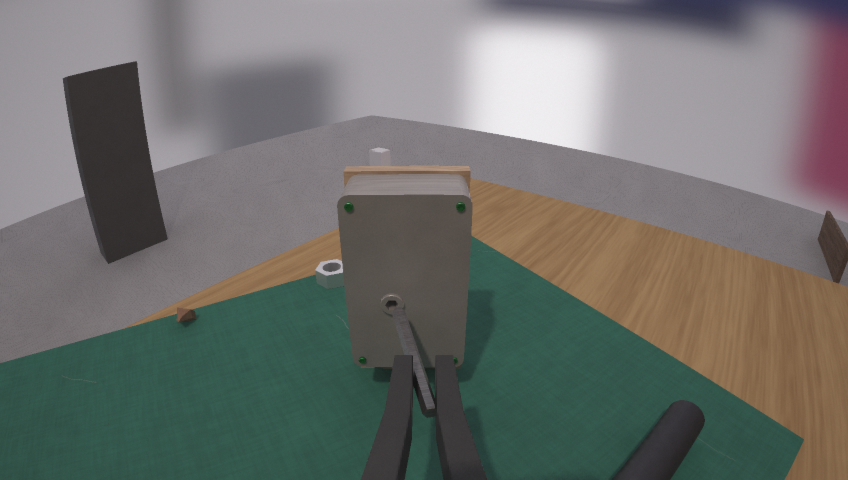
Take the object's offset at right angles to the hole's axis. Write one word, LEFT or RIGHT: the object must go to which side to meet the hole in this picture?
LEFT
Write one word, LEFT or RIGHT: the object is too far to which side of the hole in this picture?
RIGHT
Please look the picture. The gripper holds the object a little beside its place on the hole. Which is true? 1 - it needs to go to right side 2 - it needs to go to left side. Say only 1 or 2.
2
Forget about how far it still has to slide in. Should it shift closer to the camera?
No
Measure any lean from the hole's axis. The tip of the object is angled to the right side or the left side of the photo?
It is angled to the left side.
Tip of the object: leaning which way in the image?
Left
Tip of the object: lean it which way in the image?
Right
